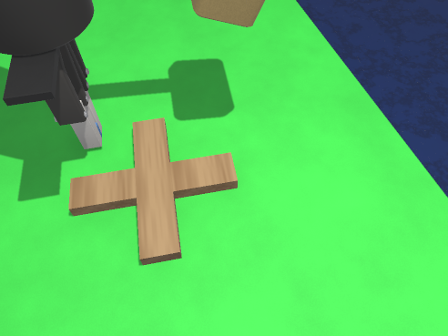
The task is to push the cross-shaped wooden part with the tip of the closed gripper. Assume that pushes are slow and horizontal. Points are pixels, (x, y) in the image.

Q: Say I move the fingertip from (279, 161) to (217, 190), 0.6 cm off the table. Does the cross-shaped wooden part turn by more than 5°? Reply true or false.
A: true
